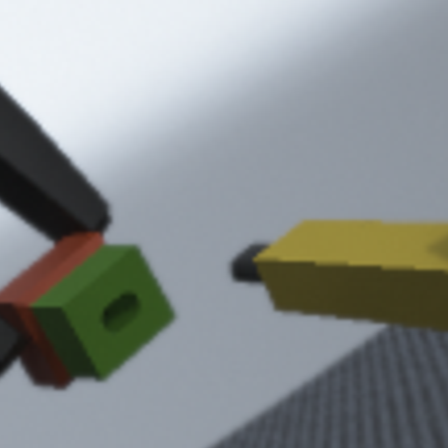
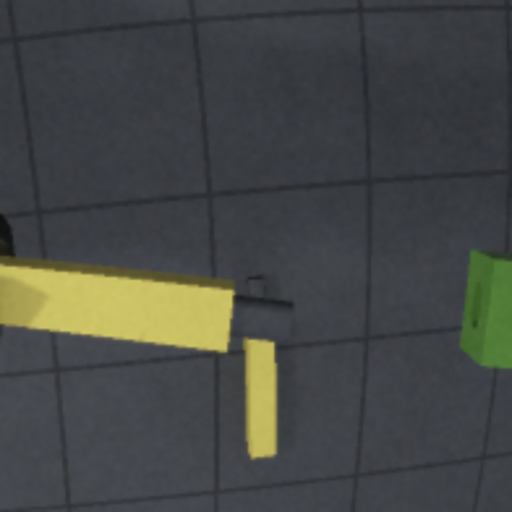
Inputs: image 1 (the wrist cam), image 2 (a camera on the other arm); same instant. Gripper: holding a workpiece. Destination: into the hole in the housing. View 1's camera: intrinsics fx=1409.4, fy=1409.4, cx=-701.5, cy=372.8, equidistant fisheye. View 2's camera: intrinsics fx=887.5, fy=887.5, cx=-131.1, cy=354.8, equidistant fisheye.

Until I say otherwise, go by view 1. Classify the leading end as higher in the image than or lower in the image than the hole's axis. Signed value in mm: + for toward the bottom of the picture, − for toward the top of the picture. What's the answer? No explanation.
-6.8
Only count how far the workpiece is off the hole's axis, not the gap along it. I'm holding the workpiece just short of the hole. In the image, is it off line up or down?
up
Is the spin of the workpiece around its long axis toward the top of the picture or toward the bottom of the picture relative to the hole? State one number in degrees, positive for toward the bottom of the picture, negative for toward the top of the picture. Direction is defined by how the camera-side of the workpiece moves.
-4.0
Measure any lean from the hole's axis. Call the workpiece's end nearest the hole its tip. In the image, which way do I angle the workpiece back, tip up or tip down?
Tip down
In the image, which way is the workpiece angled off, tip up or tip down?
Tip up
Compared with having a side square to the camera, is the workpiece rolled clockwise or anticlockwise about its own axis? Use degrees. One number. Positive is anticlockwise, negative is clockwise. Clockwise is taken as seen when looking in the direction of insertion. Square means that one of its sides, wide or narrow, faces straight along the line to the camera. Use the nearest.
32.5
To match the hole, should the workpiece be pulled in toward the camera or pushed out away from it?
Pulled in
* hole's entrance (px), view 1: (121, 312)
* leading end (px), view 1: (246, 262)
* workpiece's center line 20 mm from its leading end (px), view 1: (342, 268)
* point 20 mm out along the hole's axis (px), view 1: (194, 315)
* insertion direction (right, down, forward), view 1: [0.04, -0.06, 1.00]
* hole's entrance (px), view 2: (476, 305)
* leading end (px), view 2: (290, 323)
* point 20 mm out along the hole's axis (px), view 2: (359, 293)
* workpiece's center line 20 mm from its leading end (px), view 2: (163, 307)
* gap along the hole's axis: 31.1 mm
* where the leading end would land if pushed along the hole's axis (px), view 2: (481, 341)
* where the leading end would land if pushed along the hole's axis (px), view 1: (126, 265)
